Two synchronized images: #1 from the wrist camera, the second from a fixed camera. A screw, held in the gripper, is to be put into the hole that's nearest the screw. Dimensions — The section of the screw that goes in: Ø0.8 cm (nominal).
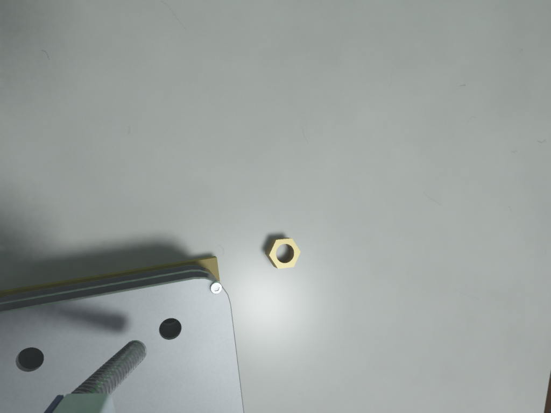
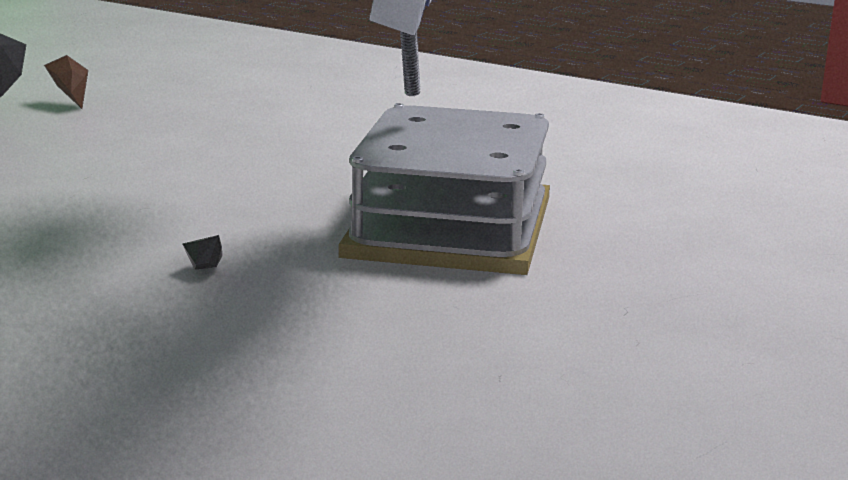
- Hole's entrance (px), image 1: (170, 328)
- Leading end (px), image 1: (136, 350)
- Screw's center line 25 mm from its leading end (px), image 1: (96, 389)
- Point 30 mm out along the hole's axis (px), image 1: (172, 358)
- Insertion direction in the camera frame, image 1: [-0.32, 0.00, 0.95]
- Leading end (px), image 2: (412, 92)
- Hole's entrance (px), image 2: (417, 119)
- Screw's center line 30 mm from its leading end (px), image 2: (409, 39)
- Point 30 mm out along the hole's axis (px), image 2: (418, 59)
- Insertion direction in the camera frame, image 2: [-0.03, 0.93, 0.36]
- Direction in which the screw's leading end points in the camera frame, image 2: [0.05, 0.75, 0.66]
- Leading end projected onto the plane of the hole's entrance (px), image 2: (411, 125)
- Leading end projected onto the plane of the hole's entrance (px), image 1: (139, 334)

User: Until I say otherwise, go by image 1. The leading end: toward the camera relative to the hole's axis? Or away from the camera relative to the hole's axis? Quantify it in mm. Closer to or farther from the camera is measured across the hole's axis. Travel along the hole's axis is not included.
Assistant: Away, 1.6 mm

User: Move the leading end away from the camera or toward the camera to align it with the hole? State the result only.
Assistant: Toward

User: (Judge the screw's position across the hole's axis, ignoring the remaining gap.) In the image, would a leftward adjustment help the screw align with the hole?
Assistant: No

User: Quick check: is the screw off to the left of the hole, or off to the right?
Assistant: It's off to the left.

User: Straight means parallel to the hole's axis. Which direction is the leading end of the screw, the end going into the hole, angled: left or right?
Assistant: right

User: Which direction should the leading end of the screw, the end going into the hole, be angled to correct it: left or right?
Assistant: left

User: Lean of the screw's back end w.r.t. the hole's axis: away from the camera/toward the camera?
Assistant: Away
